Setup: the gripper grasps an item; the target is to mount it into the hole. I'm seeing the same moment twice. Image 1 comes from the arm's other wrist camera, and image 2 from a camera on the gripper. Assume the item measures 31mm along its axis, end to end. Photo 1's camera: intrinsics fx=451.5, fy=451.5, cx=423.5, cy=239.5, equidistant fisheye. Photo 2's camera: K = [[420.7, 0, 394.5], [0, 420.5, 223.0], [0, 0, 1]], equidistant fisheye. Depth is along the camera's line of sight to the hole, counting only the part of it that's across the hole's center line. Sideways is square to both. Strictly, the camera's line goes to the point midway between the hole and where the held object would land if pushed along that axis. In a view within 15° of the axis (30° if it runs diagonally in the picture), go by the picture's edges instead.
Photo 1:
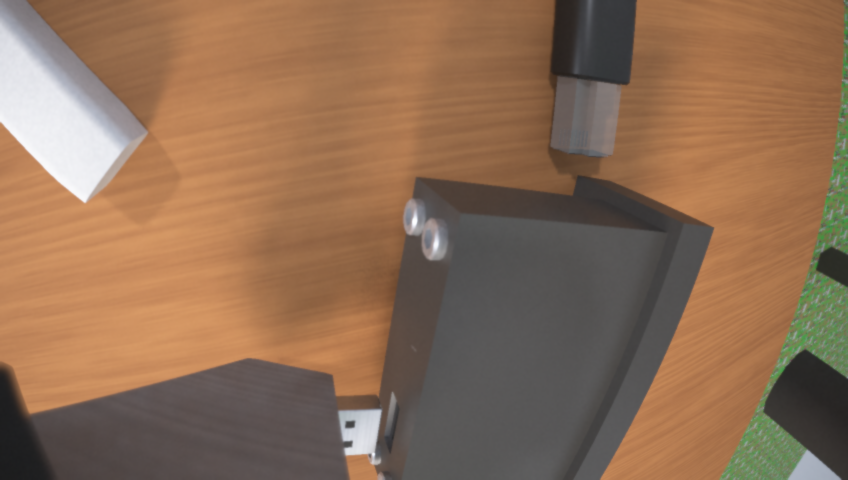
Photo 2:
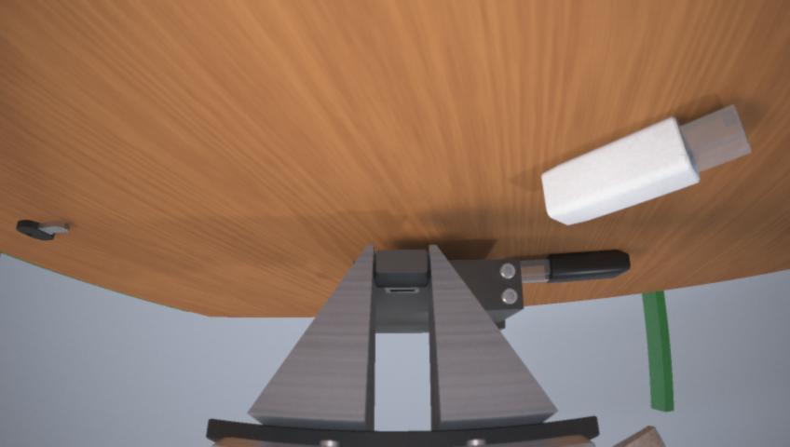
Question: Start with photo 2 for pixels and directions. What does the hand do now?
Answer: It's lined up and straight, so slide it straight in.
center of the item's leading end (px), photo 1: (376, 424)
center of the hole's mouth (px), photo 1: (391, 423)
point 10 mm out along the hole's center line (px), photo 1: (339, 427)
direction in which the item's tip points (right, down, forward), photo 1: [0.93, 0.05, 0.35]
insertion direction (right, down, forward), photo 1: [0.93, 0.05, 0.35]
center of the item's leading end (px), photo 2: (402, 283)
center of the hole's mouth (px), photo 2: (402, 285)
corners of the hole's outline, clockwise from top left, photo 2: (385, 279), (419, 279), (419, 292), (385, 292)
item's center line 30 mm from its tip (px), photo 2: (401, 261)
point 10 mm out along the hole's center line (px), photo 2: (402, 280)
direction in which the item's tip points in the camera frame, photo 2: [0.02, 0.35, 0.94]
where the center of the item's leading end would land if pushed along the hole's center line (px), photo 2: (402, 285)
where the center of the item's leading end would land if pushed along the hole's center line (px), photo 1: (390, 423)
